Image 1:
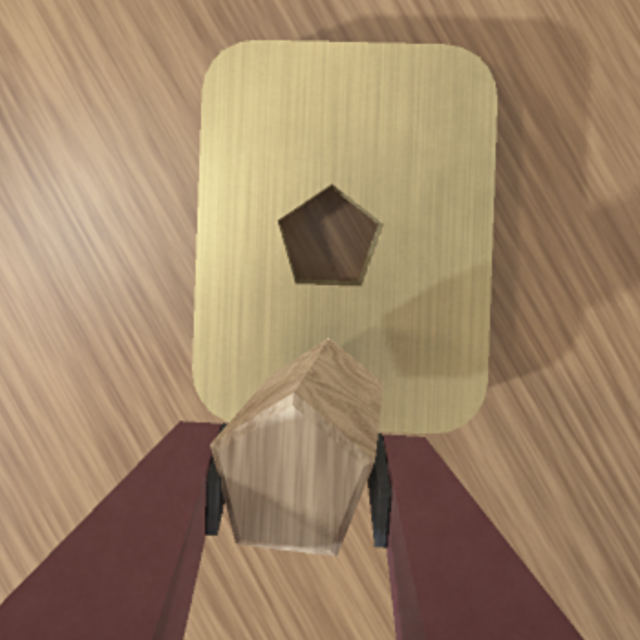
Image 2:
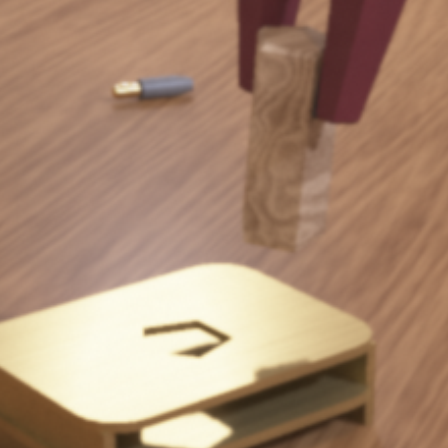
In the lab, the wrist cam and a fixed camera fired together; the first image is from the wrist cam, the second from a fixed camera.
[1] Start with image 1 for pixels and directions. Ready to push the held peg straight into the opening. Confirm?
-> Not yet. Swing the held peg's rear end 7 deg right, pivoting on its tip. Shift the held peg 1.1 mm right and 30.9 mm up in the image. Then push it straight in.
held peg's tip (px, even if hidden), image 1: (326, 395)
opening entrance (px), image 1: (330, 239)
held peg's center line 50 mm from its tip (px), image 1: (292, 473)
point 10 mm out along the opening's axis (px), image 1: (331, 240)
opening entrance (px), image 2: (183, 338)
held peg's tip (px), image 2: (279, 234)
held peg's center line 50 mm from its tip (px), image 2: (296, 53)
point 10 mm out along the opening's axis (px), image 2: (183, 302)
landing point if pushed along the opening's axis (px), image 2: (278, 309)
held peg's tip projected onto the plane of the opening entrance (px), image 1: (325, 375)
